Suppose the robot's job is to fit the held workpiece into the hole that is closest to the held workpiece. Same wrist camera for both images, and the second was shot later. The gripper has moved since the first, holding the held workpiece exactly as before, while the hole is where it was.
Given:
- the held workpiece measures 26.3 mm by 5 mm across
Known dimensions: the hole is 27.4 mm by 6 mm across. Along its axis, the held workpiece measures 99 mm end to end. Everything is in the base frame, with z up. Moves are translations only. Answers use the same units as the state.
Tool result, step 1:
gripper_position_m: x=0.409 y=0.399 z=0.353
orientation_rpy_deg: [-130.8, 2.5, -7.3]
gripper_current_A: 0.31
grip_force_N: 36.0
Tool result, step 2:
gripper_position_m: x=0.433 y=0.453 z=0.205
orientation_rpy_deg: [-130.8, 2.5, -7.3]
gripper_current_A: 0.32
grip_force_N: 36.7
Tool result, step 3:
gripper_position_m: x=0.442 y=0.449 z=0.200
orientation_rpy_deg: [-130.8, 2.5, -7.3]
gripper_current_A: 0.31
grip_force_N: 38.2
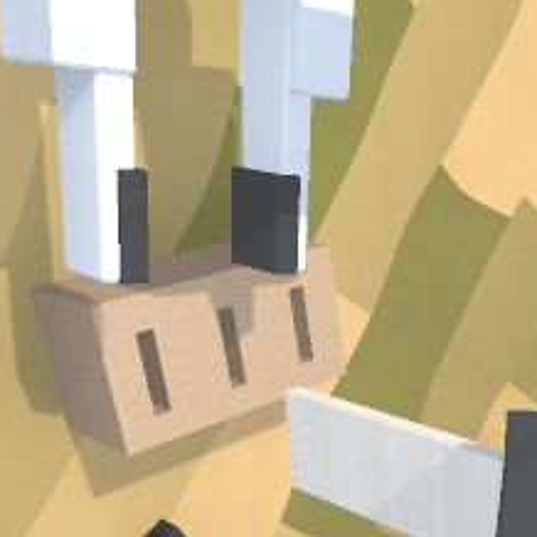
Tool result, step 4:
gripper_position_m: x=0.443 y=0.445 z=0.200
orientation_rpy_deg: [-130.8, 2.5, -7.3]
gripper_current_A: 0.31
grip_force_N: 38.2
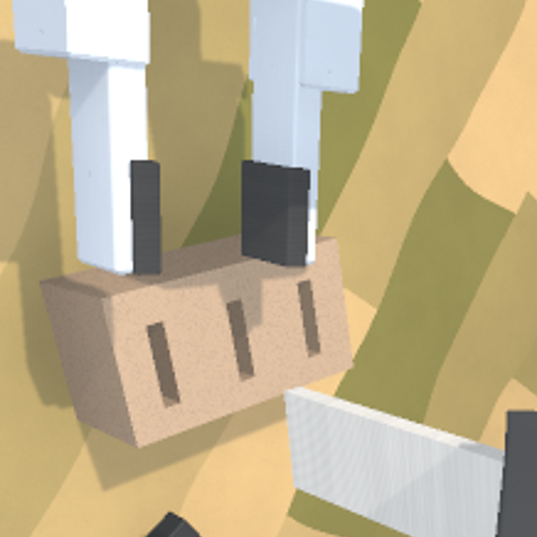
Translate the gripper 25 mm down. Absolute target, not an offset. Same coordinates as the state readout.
x=0.443 y=0.445 z=0.175
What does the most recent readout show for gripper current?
0.31 A
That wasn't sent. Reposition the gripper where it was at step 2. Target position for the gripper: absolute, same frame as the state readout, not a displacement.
x=0.433 y=0.453 z=0.205
